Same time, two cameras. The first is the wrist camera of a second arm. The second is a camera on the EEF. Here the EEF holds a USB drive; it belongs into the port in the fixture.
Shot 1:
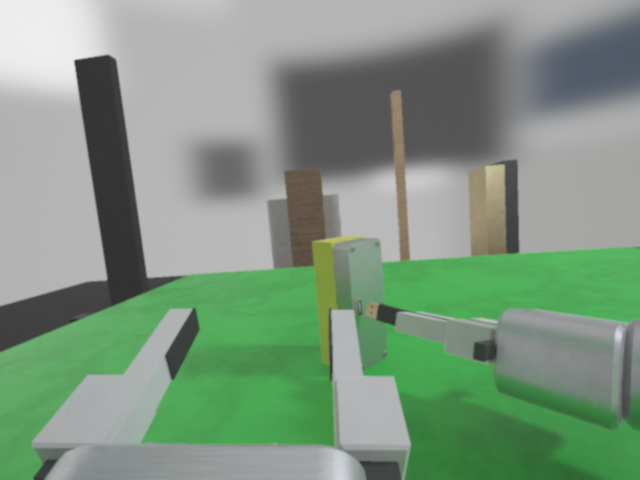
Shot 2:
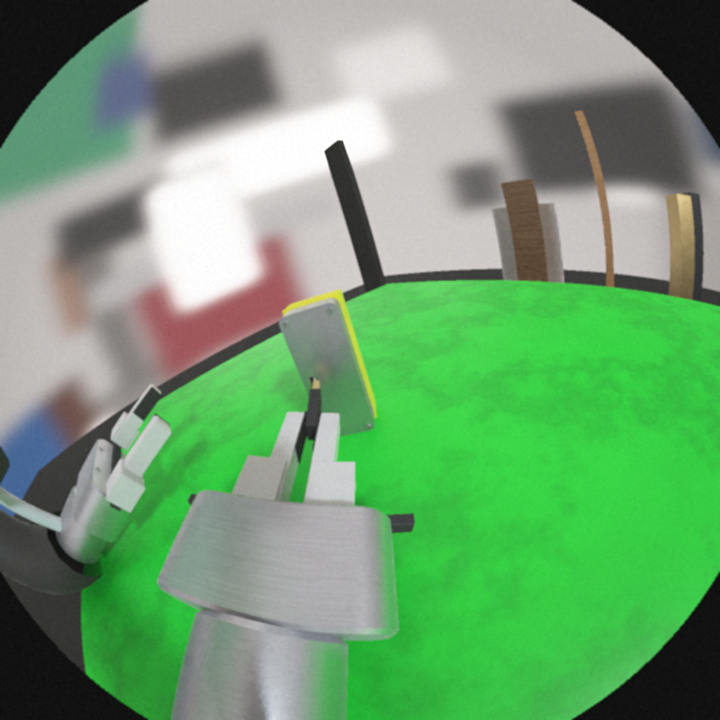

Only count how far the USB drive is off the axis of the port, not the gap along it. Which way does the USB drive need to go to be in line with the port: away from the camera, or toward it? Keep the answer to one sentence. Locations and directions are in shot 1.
It needs to go toward the camera.
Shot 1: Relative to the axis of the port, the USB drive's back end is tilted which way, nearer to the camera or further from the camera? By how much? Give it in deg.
5.2° further
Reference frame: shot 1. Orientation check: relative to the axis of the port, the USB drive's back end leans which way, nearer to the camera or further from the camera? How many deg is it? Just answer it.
5.2° further
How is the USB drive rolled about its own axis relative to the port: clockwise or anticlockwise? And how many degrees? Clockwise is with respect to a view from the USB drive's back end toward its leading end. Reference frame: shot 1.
15.8° clockwise
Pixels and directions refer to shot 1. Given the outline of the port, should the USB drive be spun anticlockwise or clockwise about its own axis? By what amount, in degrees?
15.8° anticlockwise
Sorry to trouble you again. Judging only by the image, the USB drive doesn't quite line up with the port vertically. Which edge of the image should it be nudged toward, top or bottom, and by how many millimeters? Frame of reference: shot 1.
Bottom, 1.3 mm
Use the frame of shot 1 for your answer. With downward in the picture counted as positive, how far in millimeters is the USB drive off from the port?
-1.3 mm
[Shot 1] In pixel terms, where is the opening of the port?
[359, 308]
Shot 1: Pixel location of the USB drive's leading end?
[367, 308]
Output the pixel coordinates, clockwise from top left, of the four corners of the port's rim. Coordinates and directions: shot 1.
[357, 302], [361, 300], [362, 314], [358, 315]
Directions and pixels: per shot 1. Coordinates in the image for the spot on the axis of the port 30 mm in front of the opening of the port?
[387, 314]
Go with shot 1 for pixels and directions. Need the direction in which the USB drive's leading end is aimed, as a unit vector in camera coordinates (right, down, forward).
[-0.73, -0.10, 0.68]
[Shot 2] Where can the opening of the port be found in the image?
[314, 383]
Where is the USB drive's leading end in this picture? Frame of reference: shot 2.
[316, 386]
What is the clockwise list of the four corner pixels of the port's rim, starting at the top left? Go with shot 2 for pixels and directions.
[309, 377], [315, 376], [320, 389], [314, 390]
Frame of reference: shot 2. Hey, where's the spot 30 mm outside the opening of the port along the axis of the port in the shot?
[308, 404]
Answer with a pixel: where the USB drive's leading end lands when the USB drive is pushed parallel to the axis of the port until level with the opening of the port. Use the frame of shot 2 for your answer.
[318, 382]
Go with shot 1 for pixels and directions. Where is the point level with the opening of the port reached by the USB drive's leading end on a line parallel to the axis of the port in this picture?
[361, 307]
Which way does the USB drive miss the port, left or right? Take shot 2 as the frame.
right
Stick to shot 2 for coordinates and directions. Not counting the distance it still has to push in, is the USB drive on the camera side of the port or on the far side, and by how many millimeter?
On the camera side, 1.8 mm.
